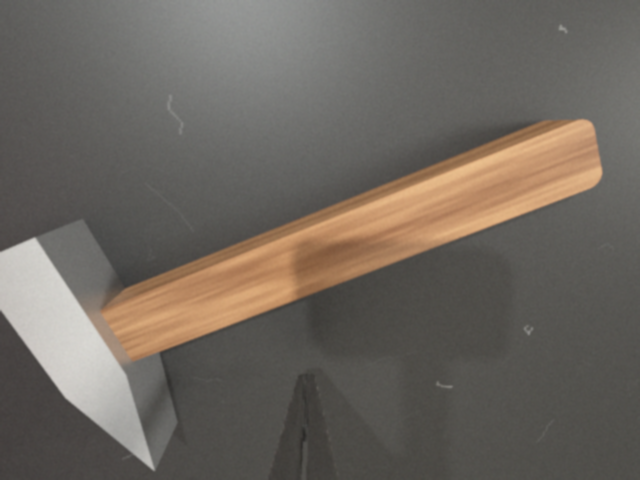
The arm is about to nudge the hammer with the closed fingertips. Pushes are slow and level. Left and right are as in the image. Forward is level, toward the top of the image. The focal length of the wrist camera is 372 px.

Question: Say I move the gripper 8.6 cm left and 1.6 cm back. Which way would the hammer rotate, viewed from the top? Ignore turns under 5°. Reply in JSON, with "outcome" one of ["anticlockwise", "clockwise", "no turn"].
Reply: {"outcome": "clockwise"}

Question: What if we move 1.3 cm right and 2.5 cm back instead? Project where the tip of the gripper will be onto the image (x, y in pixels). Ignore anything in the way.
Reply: [344, 436]

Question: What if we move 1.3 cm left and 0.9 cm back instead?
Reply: [269, 402]

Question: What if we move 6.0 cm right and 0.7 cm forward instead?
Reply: [482, 360]

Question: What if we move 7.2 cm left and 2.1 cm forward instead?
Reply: [85, 327]
